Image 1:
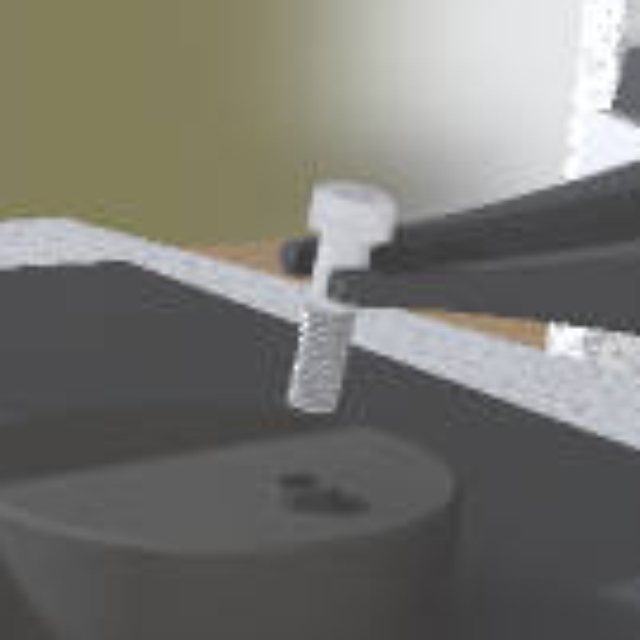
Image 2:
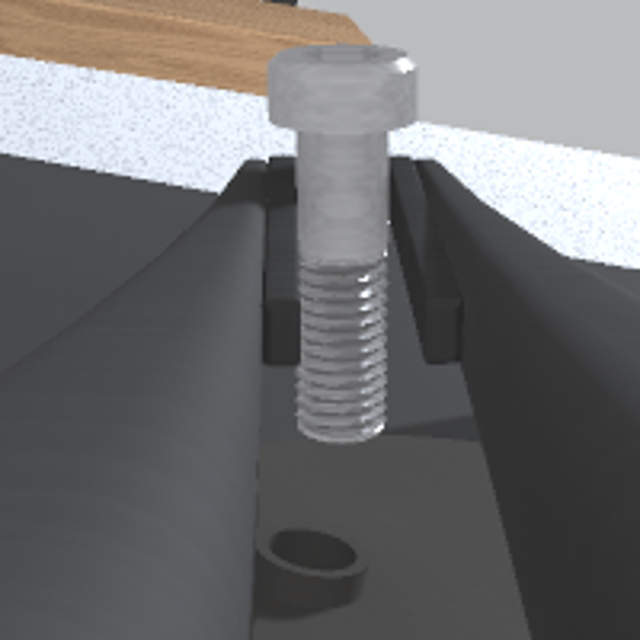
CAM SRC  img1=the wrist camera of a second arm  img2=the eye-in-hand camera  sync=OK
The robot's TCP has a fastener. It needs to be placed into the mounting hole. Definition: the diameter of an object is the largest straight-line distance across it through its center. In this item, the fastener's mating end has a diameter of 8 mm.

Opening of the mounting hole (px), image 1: (304, 482)
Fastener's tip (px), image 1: (311, 403)
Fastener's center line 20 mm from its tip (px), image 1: (338, 279)
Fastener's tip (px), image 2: (341, 426)
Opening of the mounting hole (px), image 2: (312, 549)
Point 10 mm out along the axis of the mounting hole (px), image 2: (332, 450)
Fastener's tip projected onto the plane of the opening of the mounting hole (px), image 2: (315, 552)
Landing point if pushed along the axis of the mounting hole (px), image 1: (306, 481)
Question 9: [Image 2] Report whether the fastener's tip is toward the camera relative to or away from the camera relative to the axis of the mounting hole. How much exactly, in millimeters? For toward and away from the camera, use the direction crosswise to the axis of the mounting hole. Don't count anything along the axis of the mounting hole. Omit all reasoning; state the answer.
0.5 mm toward
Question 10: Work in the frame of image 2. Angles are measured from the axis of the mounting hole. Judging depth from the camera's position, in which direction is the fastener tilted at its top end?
Toward the camera's position
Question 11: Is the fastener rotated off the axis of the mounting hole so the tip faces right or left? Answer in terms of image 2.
Right
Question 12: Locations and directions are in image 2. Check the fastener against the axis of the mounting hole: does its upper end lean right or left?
Left
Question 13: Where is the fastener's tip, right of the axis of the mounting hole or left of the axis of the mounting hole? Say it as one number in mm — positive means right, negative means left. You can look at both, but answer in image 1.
0.3
